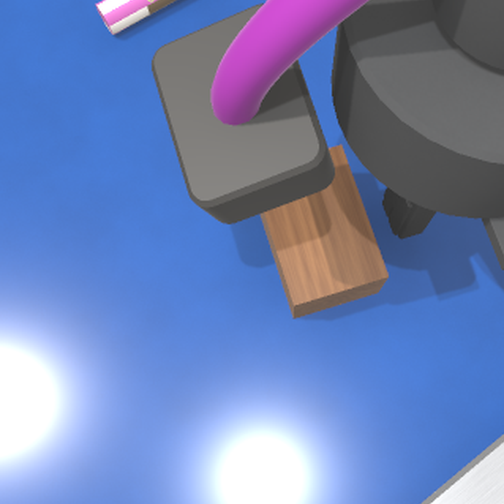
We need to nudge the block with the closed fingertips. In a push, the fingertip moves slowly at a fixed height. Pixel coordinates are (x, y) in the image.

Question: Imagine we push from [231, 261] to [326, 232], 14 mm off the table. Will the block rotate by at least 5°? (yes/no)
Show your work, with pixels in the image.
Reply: In the image, it goes mostly right.
The center of mass is at [316, 234].
The push's line passes through the center of mass.
Pushing right, through the center of mass, slides it with almost no turn.
Answer: no
